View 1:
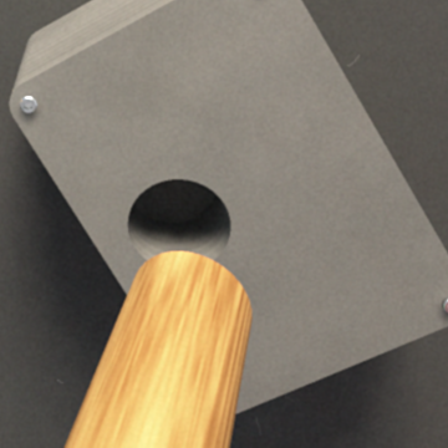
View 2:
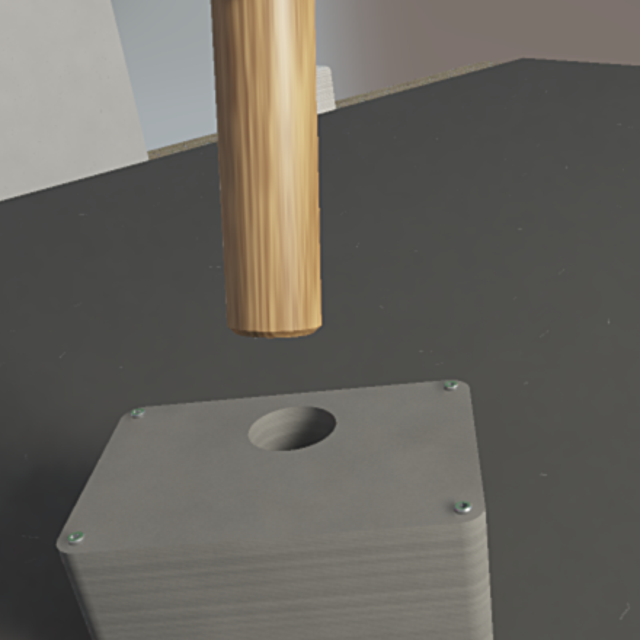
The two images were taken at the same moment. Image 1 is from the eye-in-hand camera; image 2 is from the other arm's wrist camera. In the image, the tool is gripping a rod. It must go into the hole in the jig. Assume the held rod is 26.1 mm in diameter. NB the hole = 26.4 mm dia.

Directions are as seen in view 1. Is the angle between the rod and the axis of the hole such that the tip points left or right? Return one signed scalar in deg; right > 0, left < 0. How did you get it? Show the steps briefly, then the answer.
Tip at (192, 298)
30 mm back along its center line: (163, 397)
If it were straight, that would be at (210, 398)
The difference has a component of 46.8 px left
At about 5.43 px/mm, that's 46.8 / 5.43 = 8.6 mm
Its tail end leans asin(8.6 / 30) = 17° that way, so its tip points right
Answer: 17
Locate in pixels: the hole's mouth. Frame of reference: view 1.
(178, 225)
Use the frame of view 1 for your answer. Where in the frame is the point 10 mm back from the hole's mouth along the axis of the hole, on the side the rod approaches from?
(182, 247)
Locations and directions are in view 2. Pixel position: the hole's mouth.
(292, 427)
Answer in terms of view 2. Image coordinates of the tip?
(274, 331)
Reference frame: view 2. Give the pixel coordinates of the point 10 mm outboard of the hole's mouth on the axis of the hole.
(286, 398)
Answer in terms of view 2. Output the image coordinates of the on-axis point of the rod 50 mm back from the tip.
(267, 140)
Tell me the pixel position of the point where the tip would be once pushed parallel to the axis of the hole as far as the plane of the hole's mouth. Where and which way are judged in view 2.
(292, 427)
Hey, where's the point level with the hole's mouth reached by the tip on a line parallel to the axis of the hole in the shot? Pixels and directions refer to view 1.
(178, 225)
